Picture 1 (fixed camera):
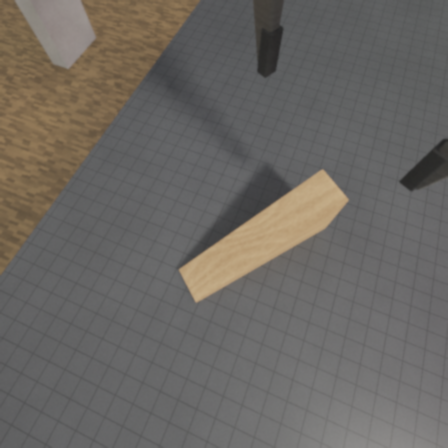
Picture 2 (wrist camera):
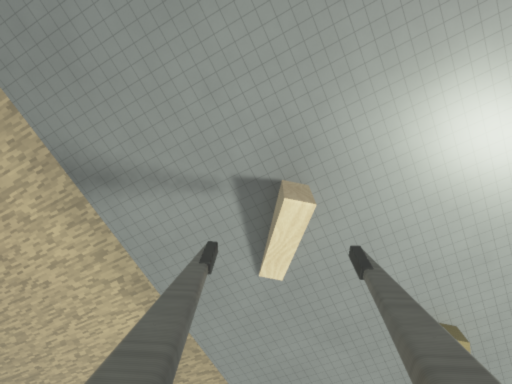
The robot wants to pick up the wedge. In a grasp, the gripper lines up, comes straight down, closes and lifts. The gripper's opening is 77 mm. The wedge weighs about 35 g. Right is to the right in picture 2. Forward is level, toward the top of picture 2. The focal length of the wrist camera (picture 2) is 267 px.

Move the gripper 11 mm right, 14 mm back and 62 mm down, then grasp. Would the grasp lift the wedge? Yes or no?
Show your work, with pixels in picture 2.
Open fingertips: (245, 220) and (339, 223)
Their height above the table: 28 mm
Way in: clear.
The fingers overlap it by 8 mm from their tips.
Width at the pads: 25 mm
Once gripped, the pads press on it about 10° from head-on.
Weight: about 35 g
Center of mass: (286, 226), 11 mm horizontally from the middle of where it's gripped
The pads can hold that.
Answer: Yes

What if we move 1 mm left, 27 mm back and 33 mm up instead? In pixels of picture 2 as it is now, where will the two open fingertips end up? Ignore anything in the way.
(207, 325) and (358, 332)

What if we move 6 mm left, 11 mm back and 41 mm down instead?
(221, 229) and (324, 232)
